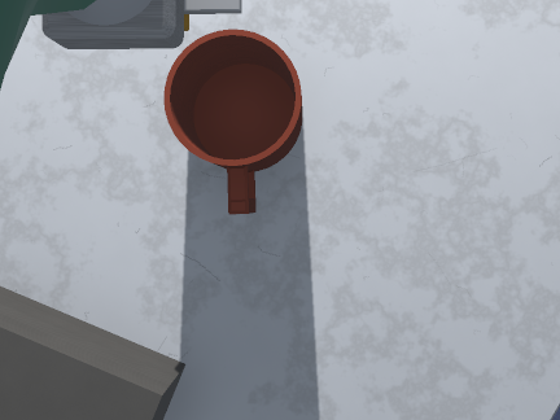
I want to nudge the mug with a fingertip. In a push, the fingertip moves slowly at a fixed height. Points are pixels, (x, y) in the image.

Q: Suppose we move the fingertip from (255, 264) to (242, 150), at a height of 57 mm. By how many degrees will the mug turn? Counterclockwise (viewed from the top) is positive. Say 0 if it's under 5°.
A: 0
